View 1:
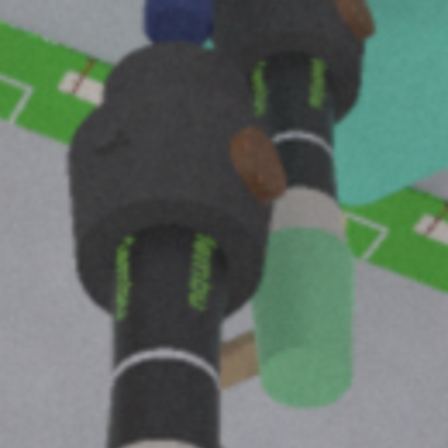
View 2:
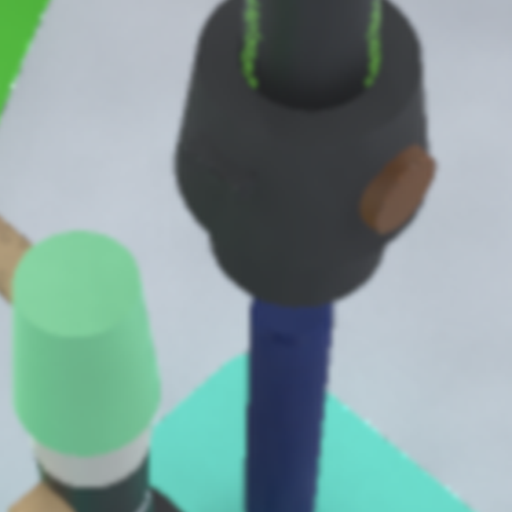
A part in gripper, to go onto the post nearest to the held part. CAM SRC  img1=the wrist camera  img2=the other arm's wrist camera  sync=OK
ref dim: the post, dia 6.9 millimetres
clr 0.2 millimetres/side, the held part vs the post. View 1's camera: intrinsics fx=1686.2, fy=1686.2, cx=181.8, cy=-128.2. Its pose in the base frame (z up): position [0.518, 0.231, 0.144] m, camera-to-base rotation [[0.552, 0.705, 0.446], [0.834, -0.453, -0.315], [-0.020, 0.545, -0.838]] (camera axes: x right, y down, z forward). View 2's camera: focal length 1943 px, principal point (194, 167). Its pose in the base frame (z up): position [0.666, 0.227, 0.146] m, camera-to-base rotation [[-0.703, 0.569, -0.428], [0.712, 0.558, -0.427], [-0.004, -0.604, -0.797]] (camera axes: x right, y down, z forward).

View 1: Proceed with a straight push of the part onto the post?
Yes. It's lined up and straight, so slide it straight on.
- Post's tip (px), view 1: (178, 30)
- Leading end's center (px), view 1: (175, 96)
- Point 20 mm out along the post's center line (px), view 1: (172, 175)
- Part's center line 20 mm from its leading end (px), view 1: (169, 258)
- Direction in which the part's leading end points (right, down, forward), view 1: [0.02, -0.55, 0.84]
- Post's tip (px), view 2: (292, 305)
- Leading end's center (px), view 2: (297, 235)
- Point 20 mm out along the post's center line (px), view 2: (302, 151)
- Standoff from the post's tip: 9.7 mm
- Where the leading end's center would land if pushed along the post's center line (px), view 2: (292, 305)
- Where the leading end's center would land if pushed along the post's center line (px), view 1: (178, 30)

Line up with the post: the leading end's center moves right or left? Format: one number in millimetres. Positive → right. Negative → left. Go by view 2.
0.0
